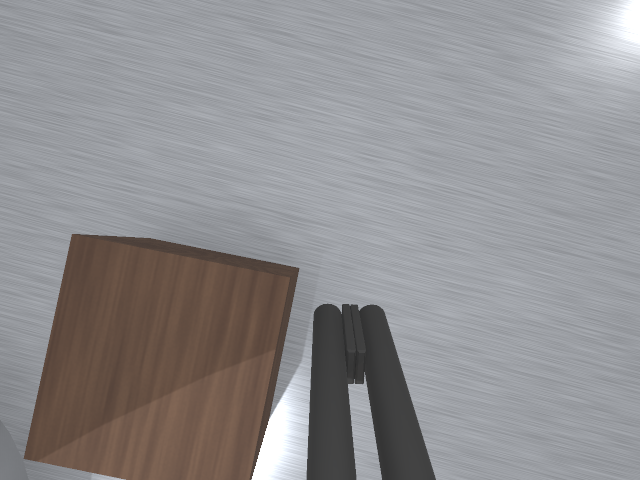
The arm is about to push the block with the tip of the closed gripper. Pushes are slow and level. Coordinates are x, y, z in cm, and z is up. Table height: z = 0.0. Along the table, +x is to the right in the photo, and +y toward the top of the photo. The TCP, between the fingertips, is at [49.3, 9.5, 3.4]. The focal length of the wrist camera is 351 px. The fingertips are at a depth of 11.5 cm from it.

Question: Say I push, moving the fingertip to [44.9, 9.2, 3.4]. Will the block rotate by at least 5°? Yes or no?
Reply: Yes

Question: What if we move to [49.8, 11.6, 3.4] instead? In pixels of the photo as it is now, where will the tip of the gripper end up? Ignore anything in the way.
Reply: [363, 253]
